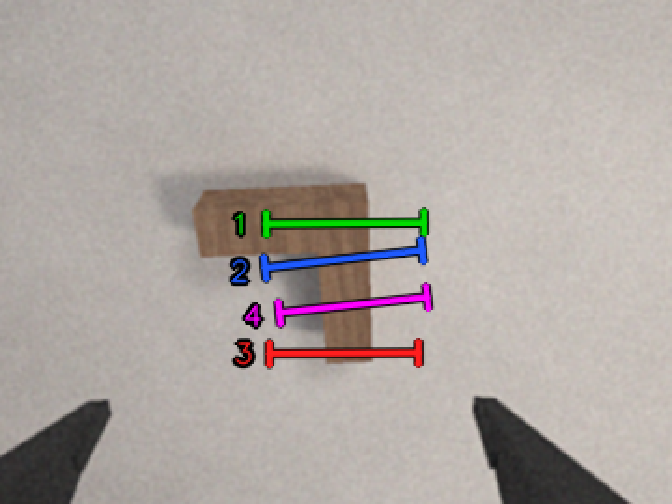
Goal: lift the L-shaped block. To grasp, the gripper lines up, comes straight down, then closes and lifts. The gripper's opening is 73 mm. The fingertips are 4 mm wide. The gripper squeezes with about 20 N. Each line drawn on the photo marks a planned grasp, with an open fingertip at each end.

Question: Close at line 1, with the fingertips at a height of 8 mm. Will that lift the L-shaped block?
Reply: No
